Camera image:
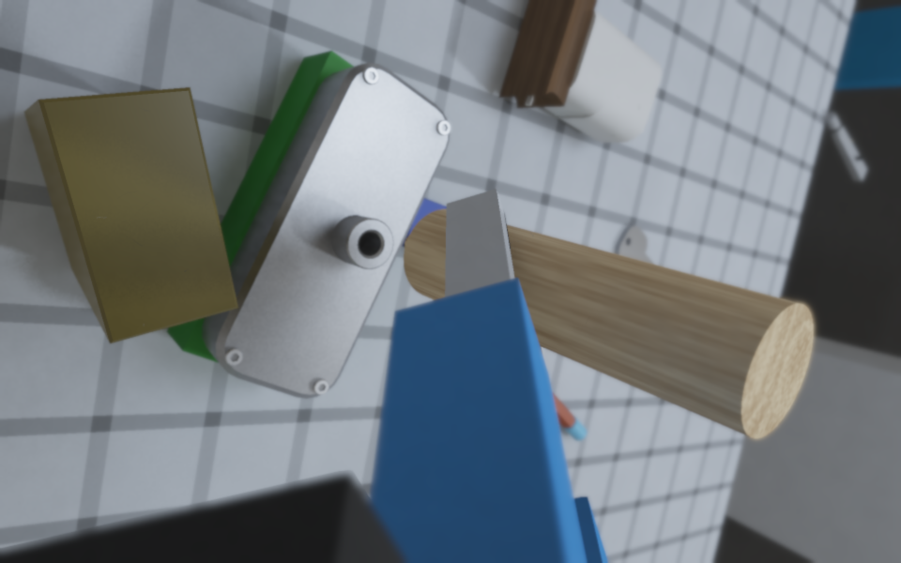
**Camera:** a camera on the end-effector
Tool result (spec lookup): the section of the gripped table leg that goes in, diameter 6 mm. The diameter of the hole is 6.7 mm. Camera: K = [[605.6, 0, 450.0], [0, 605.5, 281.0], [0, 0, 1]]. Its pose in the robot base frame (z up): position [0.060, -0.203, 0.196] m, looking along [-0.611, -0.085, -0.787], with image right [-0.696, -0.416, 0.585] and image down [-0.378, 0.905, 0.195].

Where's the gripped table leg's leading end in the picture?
[413, 244]

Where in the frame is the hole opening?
[371, 244]

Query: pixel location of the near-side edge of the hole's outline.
[360, 241]

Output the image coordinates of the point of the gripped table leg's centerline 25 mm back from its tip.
[481, 267]

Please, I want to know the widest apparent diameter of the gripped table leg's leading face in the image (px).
24

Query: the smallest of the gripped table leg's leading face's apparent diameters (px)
19

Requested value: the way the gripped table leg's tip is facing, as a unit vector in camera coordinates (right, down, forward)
[-0.61, -0.24, 0.75]

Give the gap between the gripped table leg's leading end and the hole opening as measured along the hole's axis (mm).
20.4

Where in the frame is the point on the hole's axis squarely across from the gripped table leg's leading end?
[407, 254]

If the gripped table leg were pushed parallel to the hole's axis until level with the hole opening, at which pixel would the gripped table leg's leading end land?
[377, 235]

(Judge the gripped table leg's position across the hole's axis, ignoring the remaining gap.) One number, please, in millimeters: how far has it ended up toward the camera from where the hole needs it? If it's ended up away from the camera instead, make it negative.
-1.0 mm

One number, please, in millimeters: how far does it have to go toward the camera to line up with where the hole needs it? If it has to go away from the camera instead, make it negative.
+1.0 mm

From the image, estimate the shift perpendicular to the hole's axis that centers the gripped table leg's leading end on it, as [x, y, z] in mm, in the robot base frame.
[0.5, 2.8, 0.0]

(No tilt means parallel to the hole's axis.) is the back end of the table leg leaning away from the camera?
yes

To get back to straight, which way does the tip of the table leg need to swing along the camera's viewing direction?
Away from the camera

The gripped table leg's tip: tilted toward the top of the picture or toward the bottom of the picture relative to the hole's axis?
Up

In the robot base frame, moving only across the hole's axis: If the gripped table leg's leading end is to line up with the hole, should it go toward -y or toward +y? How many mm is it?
2.8 mm +y

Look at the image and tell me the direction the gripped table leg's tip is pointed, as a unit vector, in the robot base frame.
[0.06, -0.03, -1.00]

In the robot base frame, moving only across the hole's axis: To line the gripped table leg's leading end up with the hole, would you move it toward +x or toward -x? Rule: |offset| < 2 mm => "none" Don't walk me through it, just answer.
none

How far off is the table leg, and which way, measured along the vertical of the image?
2.6 mm toward the top

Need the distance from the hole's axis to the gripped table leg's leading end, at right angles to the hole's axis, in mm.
2.8
